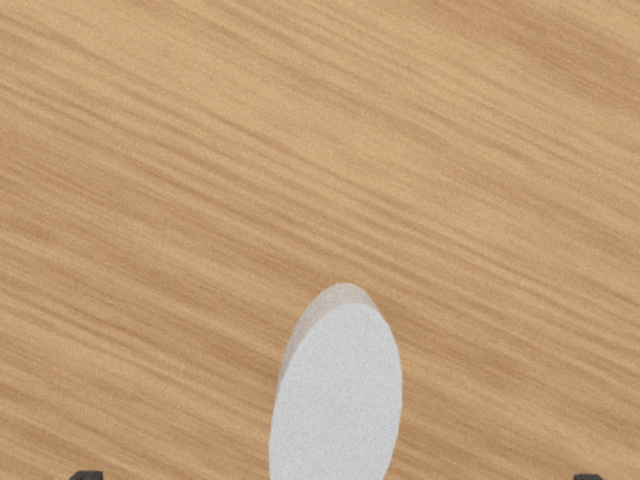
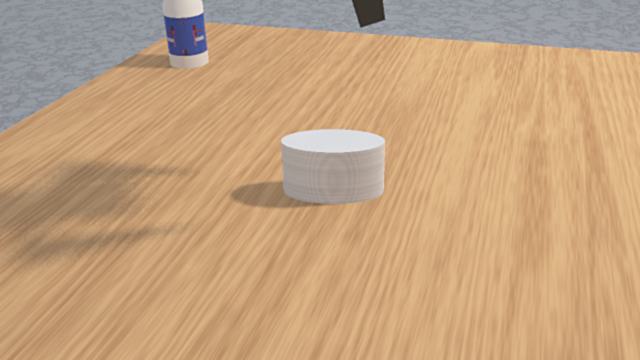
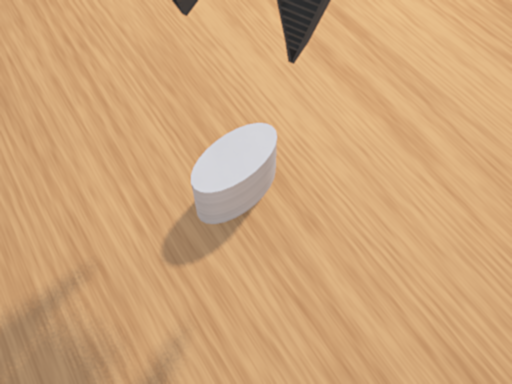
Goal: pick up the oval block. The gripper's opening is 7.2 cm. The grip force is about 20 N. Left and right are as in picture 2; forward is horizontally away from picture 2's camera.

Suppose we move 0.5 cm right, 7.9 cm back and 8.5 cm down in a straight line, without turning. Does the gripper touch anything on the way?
No.
